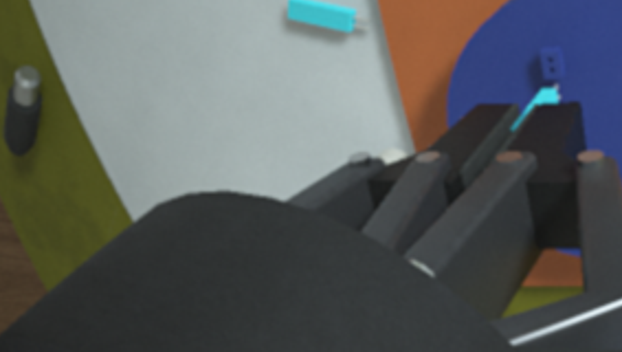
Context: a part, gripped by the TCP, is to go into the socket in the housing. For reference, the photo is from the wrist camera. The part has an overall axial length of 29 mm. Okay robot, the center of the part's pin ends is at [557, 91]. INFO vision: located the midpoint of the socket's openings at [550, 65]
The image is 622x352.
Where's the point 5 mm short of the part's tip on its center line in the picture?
[551, 99]
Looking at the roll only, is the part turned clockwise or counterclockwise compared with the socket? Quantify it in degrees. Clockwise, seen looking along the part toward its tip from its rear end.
Can't tell exactly from this view: somewhere between 40° clockwise and 3° counterclockwise. I'd look again from closer, or from another side.
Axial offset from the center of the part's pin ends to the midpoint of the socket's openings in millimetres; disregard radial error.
3.4 mm
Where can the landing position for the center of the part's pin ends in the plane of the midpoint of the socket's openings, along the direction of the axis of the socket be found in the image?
[560, 85]
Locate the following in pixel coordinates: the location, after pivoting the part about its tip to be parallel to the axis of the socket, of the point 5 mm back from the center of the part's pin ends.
[552, 99]
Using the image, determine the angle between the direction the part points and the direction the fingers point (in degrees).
3
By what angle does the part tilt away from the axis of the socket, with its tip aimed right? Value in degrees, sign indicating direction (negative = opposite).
3
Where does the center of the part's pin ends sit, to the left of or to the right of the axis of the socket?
Right
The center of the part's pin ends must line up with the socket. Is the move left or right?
Left
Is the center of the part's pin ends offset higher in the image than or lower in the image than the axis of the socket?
Lower
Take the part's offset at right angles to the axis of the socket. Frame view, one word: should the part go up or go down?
up
